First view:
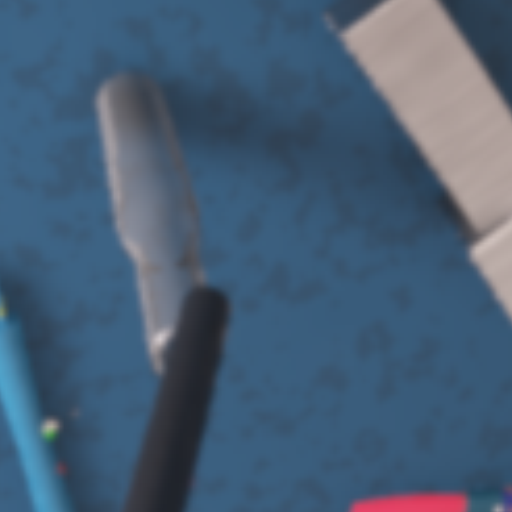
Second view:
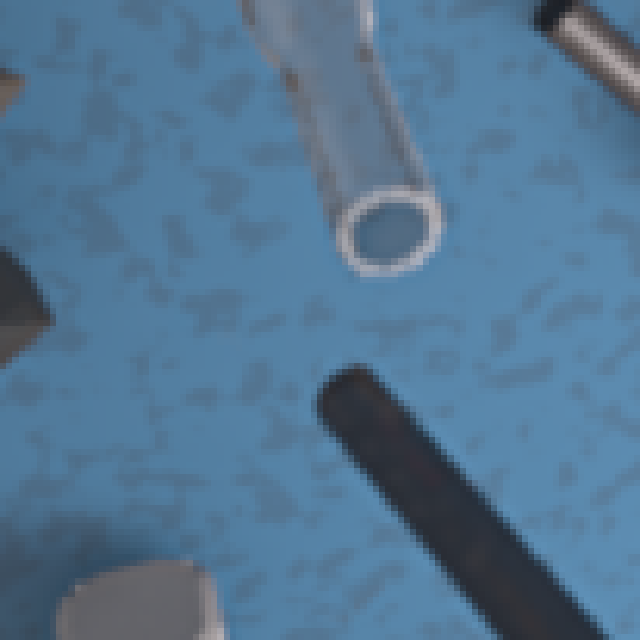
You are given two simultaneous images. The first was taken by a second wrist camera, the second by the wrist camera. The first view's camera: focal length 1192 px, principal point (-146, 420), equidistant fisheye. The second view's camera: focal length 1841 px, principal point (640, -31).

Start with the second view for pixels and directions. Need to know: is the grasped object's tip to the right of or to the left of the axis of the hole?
left
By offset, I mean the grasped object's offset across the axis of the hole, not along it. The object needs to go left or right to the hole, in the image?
Right
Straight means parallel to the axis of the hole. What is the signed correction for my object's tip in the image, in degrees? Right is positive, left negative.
17°
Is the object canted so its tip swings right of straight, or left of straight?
Left
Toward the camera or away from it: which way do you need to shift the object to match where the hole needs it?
Toward
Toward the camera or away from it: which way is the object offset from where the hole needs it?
Away
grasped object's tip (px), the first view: (206, 307)
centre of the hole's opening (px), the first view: (188, 356)
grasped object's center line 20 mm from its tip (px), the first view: (180, 411)
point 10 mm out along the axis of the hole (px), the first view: (196, 396)
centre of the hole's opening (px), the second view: (390, 233)
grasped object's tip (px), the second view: (346, 395)
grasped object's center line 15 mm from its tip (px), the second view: (431, 495)
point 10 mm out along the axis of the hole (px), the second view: (414, 299)
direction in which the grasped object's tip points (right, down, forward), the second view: [-0.58, -0.39, 0.71]
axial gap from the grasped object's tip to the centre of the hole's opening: 8.5 mm
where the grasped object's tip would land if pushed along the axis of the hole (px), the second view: (328, 336)
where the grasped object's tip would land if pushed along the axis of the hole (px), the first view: (198, 275)
